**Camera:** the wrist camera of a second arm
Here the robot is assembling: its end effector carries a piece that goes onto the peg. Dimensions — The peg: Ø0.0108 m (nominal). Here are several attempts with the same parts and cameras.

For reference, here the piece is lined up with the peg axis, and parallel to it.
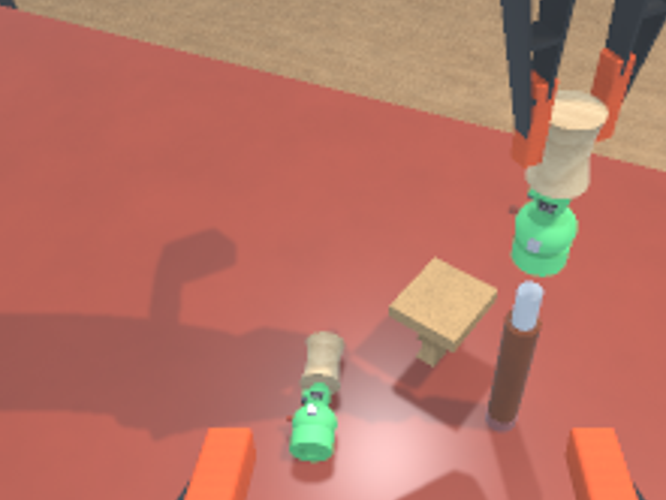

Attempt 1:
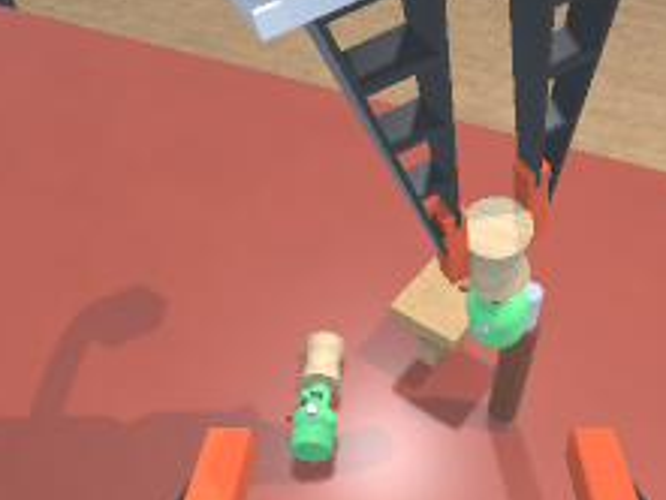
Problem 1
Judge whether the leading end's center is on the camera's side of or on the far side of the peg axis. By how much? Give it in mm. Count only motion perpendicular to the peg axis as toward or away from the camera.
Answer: Camera's side, 26.2 mm
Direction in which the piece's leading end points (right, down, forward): [0.12, 0.46, 0.88]
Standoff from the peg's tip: 7.2 mm

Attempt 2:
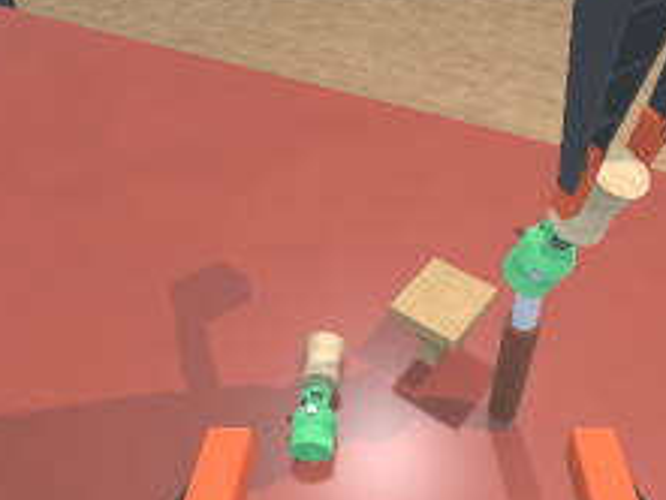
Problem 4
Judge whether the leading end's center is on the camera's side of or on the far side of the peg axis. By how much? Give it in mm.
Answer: Camera's side, 2.8 mm
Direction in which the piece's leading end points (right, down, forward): [-0.28, 0.46, 0.84]
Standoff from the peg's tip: 13.1 mm

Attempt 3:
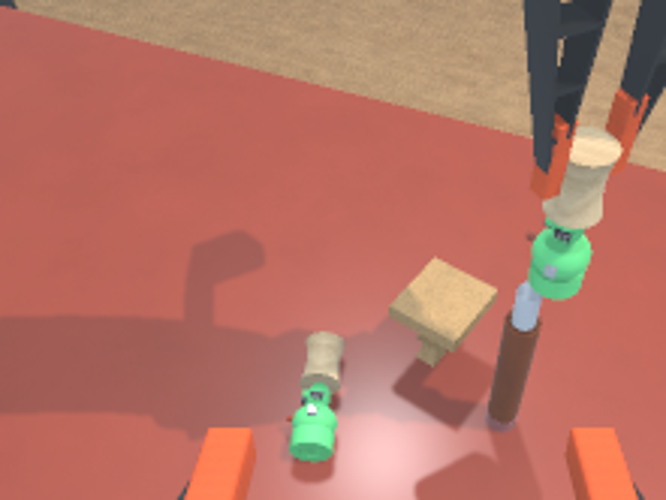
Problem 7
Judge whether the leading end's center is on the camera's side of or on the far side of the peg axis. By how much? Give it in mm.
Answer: Far side, 3.6 mm
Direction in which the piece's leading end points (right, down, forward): [0.00, 0.64, 0.76]
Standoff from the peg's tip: 6.4 mm

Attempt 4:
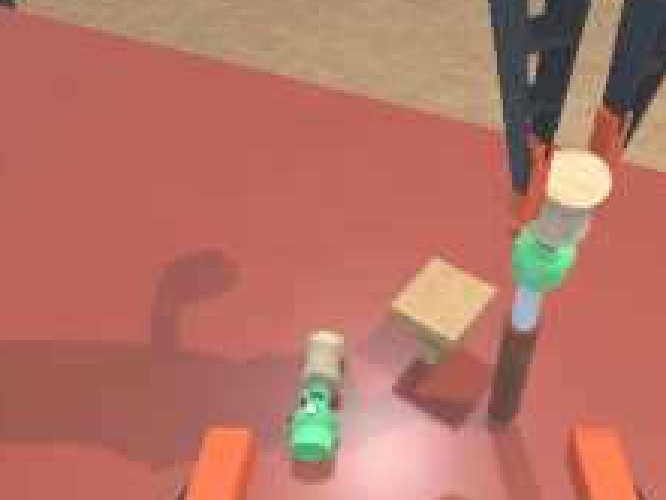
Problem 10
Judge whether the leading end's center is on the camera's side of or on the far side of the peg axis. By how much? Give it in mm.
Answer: Far side, 1.6 mm
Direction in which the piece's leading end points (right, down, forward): [0.00, 0.37, 0.93]
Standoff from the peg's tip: 13.5 mm

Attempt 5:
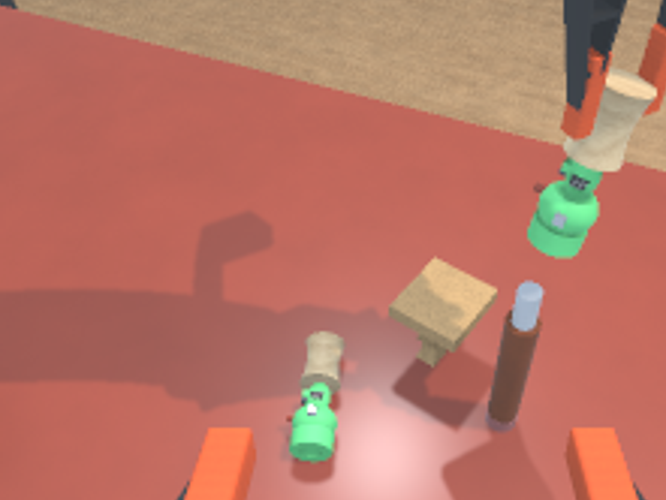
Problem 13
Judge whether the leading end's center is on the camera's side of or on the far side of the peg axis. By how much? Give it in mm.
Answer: Far side, 8.4 mm
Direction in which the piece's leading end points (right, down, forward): [-0.22, 0.72, 0.65]
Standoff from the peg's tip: 23.3 mm

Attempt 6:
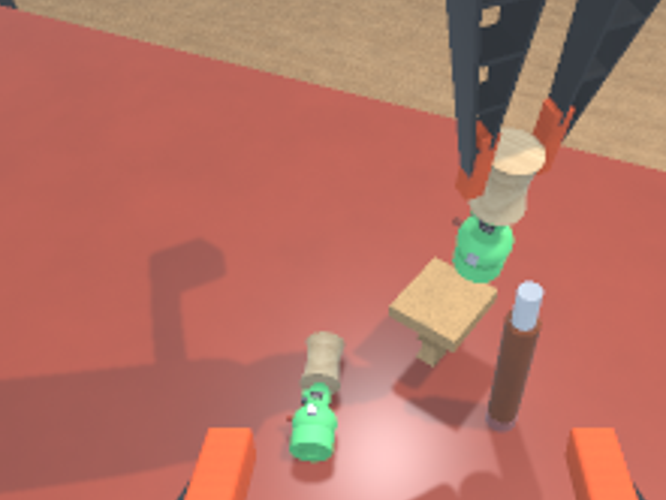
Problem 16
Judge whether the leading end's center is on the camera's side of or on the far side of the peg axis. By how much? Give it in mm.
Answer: Far side, 9.5 mm
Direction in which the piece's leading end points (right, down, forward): [-0.10, 0.52, 0.85]
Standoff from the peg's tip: 2.0 mm

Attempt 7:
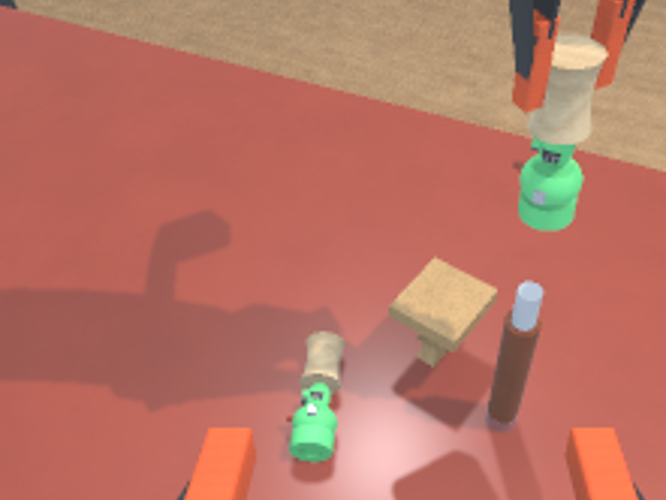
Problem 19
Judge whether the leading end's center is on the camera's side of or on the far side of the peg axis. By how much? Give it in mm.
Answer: Far side, 13.0 mm
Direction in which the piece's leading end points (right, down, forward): [0.03, 0.66, 0.75]
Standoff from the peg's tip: 33.1 mm
